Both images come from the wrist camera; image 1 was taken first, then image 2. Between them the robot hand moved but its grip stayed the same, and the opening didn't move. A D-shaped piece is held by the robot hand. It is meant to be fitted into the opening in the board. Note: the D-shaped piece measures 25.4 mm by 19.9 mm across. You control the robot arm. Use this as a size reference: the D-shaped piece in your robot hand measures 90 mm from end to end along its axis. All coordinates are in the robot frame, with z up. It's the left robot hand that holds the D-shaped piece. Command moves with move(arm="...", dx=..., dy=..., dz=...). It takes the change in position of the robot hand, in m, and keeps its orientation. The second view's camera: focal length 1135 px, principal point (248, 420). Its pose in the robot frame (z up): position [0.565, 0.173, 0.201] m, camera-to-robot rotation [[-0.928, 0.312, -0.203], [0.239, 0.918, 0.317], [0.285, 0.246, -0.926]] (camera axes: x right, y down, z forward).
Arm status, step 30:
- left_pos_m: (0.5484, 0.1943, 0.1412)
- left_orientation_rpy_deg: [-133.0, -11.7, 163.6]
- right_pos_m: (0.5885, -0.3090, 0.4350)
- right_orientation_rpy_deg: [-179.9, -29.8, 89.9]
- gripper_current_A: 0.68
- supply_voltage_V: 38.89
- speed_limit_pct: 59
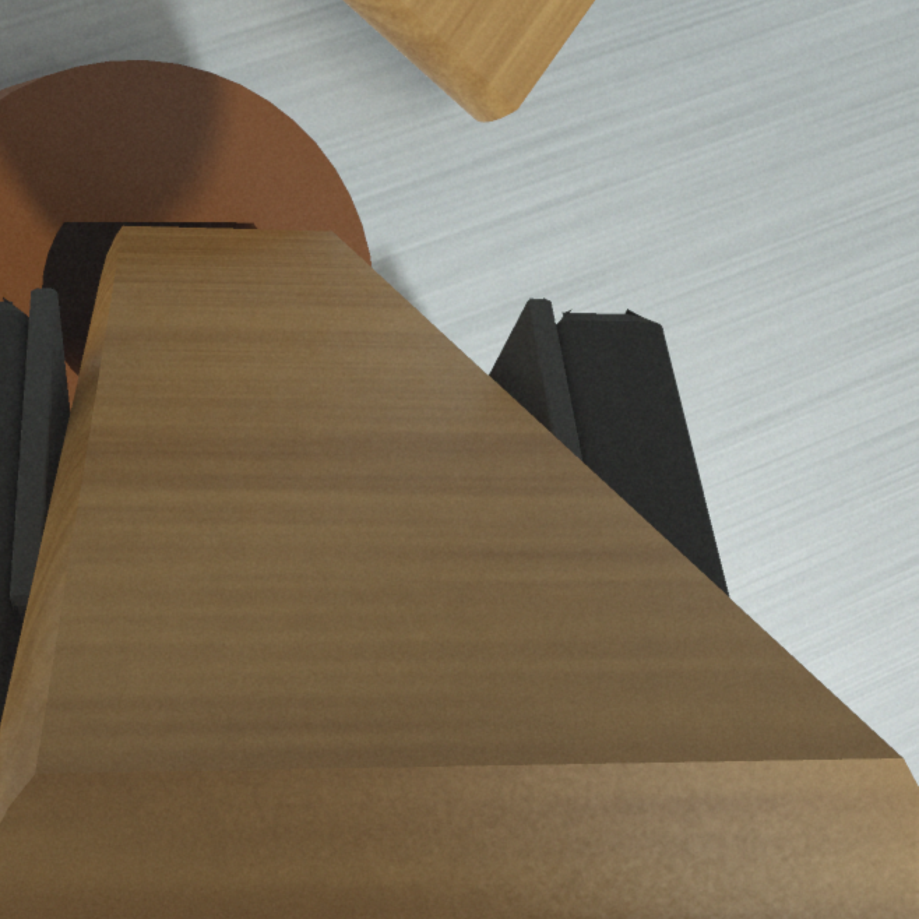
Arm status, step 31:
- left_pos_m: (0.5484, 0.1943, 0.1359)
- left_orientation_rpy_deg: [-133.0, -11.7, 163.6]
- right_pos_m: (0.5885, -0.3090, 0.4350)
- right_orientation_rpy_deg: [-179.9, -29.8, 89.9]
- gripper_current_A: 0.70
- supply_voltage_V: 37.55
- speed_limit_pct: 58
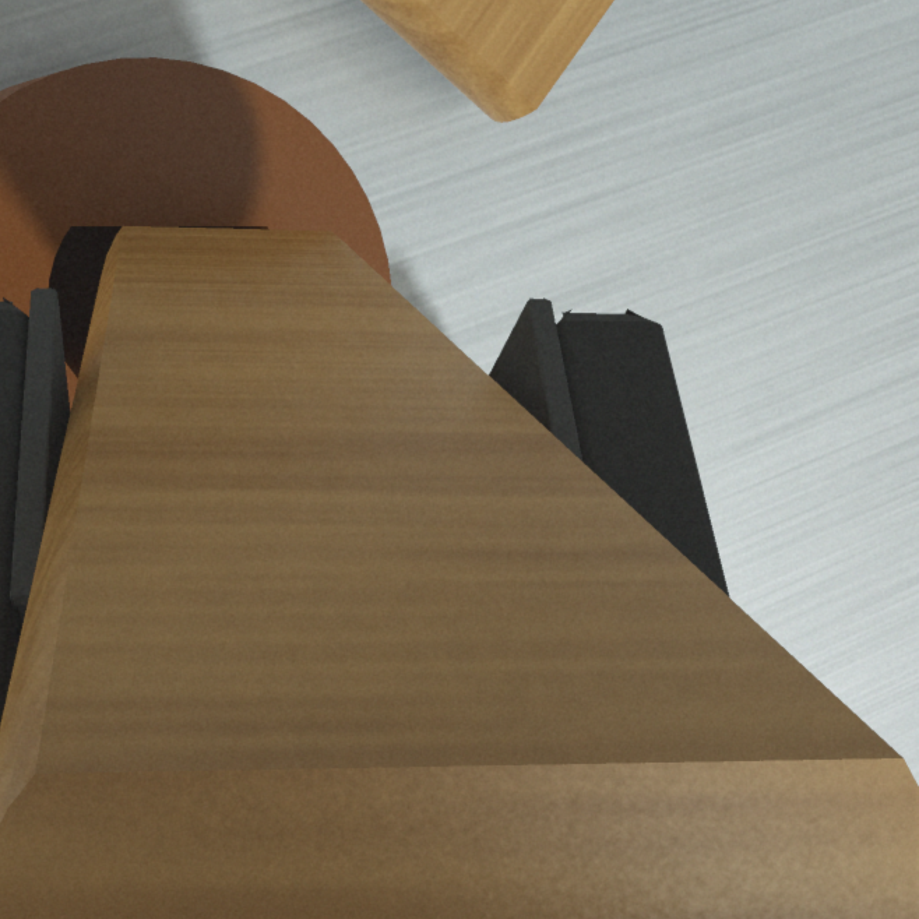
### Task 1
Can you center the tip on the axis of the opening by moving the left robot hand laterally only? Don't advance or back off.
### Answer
move(arm="left", dx=0.0038, dy=0.0000, dz=0.0000)
